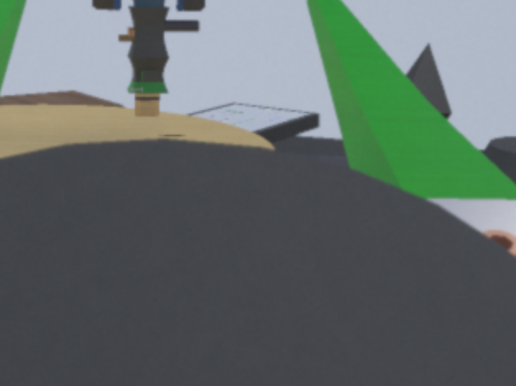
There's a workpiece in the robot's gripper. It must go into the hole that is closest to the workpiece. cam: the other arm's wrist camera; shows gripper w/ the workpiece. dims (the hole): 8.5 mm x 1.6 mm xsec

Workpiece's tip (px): (147, 116)
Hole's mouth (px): (172, 135)
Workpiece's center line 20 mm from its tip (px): (148, 50)
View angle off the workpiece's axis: 80.5°
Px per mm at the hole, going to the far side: 0.7
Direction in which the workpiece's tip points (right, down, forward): [-0.01, 1.00, 0.06]
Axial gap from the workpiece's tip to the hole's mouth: 6 mm
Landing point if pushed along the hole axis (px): (147, 135)
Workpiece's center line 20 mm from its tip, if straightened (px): (148, 50)
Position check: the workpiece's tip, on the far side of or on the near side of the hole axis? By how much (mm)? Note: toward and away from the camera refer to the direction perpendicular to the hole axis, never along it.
Unclear from this view: probably between 2 mm to the near side and 9 mm to the far side. A closer look or another angle would help.
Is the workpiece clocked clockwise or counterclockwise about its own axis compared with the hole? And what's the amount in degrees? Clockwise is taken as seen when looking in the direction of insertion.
Can't tell exactly from this view: somewhere between 16.0° clockwise and 15.0° counterclockwise. I'd look again from closer, or from another side.
